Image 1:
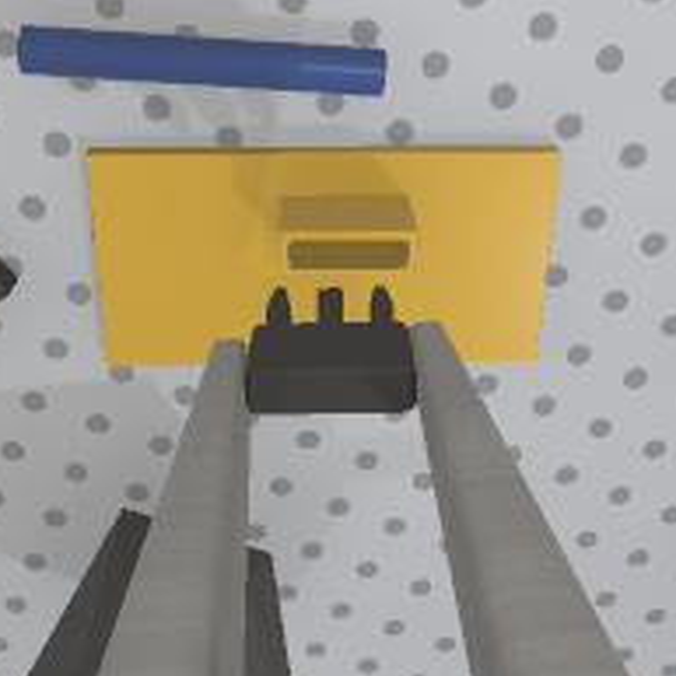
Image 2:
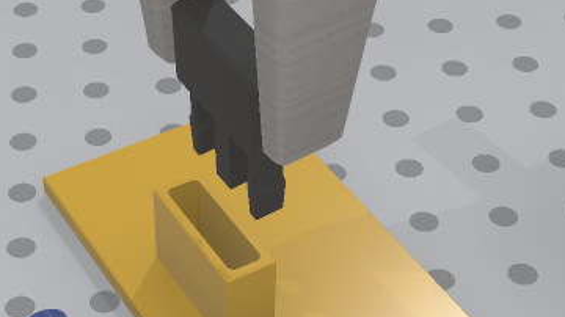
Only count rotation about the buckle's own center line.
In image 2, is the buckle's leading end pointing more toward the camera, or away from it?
away
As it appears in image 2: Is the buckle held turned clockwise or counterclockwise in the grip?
clockwise
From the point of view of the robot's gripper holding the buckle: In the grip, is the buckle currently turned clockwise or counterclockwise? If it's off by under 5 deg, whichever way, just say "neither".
neither
